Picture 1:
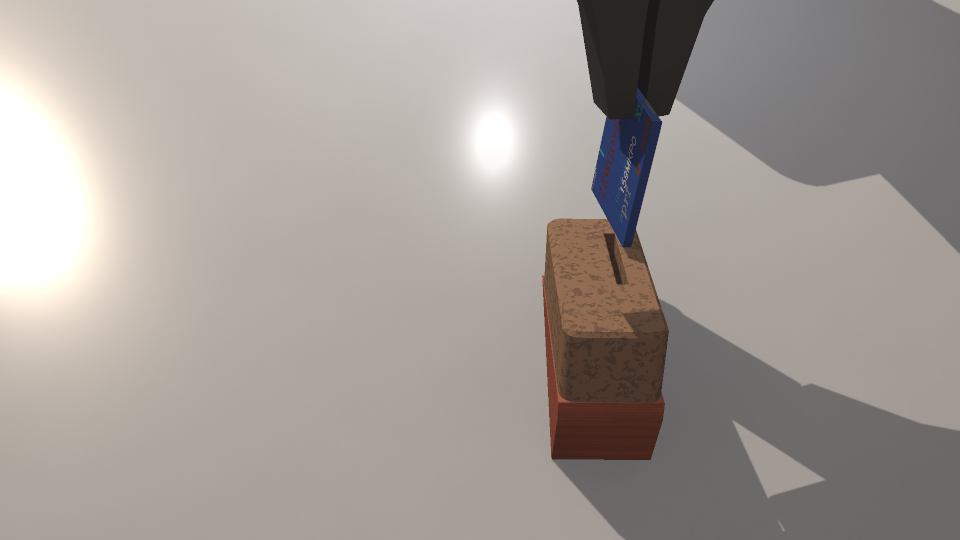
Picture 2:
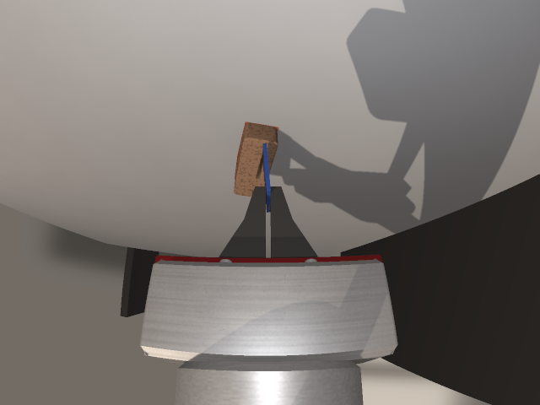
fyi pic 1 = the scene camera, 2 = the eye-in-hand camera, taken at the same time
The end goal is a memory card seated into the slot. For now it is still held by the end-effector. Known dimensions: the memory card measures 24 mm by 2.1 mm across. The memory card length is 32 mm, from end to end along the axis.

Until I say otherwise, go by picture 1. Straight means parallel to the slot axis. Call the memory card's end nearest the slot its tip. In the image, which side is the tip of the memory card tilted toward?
Left
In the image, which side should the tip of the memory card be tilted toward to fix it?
Right
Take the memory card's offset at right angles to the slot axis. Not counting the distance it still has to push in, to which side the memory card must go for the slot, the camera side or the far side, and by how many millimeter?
To the camera side, 12.2 mm.
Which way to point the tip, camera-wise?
Toward the camera.
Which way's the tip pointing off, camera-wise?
Away from the camera.
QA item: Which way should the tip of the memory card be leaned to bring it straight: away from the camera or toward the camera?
The tip should be leaned 7° toward the camera.
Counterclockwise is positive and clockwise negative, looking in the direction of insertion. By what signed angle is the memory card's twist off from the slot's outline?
+12°
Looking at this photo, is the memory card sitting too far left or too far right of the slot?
It's sitting too far left.
